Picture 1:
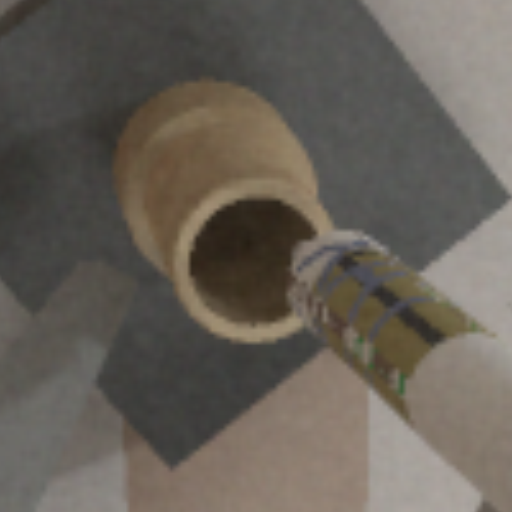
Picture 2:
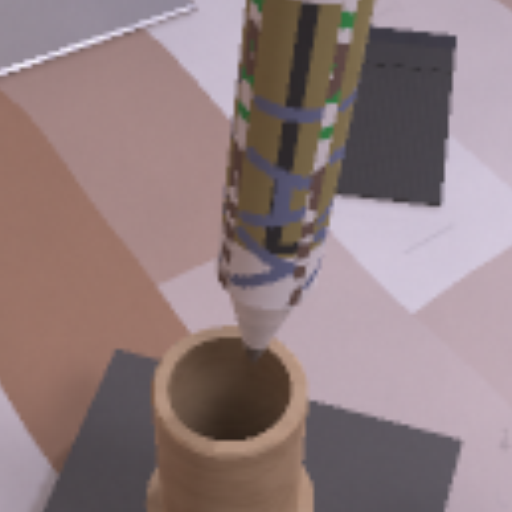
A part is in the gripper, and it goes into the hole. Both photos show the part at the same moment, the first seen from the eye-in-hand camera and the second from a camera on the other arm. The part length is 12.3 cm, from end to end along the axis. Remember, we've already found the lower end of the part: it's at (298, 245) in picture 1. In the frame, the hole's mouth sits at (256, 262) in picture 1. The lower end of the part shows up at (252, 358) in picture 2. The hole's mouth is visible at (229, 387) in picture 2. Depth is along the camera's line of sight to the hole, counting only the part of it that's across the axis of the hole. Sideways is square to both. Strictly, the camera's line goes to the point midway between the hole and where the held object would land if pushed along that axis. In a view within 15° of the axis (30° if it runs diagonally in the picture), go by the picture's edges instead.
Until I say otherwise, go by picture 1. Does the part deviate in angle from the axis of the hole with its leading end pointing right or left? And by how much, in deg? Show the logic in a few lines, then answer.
Leading end at (298, 245)
50 mm back along its center line: (467, 394)
If it were straight, that would be at (399, 406)
The difference has a component of 65.7 px right
At about 12.31 px/mm, that's 65.7 / 12.31 = 5.3 mm
Its tail end leans asin(5.3 / 50) = 6° that way, so its leading end points left
Final answer: 6° left
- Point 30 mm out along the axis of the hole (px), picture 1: (306, 352)
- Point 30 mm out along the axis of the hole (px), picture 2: (228, 202)
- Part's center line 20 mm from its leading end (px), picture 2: (273, 230)
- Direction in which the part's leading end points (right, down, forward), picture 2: [-0.10, 0.60, 0.79]
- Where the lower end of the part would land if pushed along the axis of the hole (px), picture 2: (252, 359)
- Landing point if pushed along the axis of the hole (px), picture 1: (298, 245)

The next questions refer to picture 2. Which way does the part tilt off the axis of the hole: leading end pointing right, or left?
Left

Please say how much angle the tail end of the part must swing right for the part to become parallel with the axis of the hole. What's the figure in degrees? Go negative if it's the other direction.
-5
